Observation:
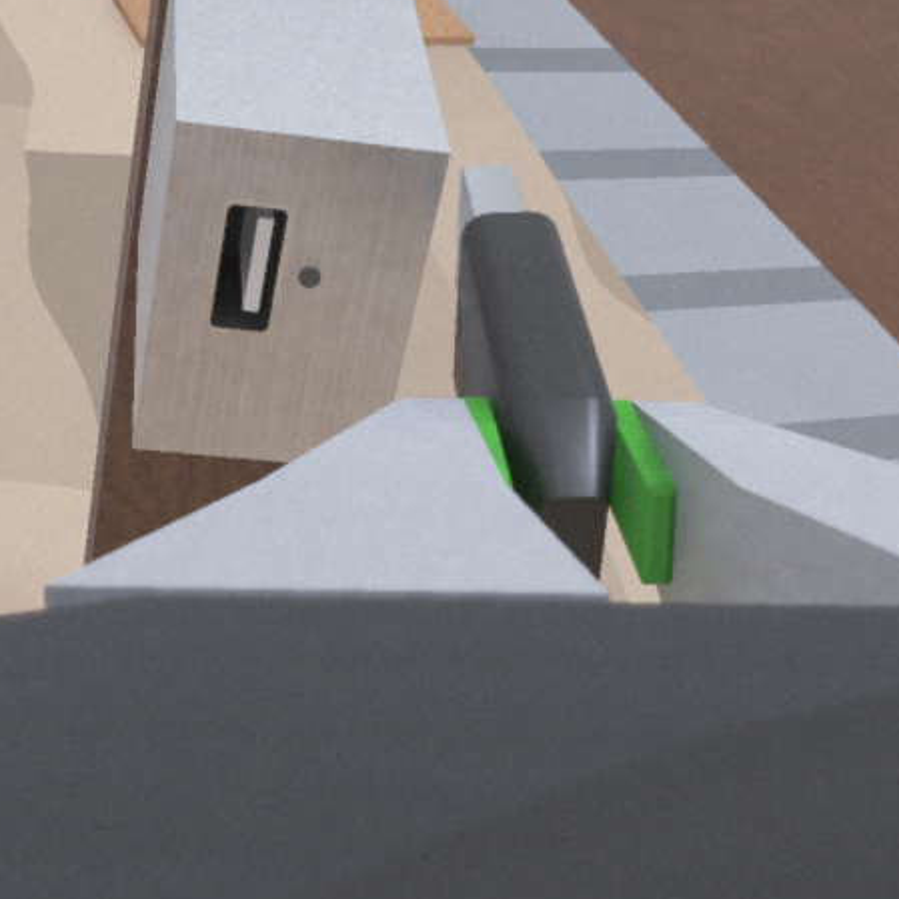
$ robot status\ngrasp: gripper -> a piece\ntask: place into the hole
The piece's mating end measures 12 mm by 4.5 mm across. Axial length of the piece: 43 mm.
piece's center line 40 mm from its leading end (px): (561, 527)
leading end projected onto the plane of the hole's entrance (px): (479, 213)
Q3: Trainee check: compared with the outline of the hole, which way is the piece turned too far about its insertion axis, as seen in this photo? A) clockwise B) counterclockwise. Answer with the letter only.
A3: B
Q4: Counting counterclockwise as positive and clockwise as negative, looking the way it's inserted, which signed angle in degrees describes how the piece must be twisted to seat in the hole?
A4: -9°
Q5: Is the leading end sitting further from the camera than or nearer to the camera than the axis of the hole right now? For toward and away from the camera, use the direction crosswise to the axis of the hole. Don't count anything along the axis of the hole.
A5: nearer
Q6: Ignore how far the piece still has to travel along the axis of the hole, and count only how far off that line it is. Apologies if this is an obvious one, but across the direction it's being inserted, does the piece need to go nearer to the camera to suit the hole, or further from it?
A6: further
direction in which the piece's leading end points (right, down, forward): [-0.08, -0.59, 0.81]
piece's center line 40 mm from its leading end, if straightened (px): (561, 527)
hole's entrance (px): (248, 269)
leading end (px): (483, 226)
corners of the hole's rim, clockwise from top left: (228, 203), (289, 210), (267, 332), (209, 326)
